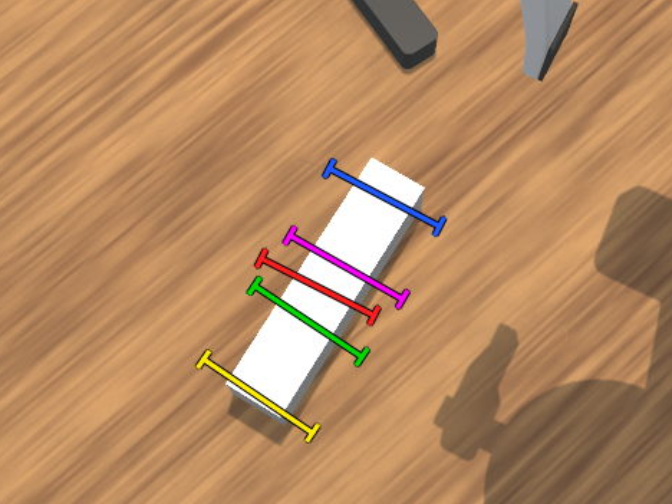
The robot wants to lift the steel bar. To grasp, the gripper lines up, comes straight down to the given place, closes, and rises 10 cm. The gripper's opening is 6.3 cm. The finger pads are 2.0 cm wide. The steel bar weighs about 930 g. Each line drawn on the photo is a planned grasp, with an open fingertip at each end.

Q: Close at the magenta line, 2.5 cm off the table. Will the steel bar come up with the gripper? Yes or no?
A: Yes
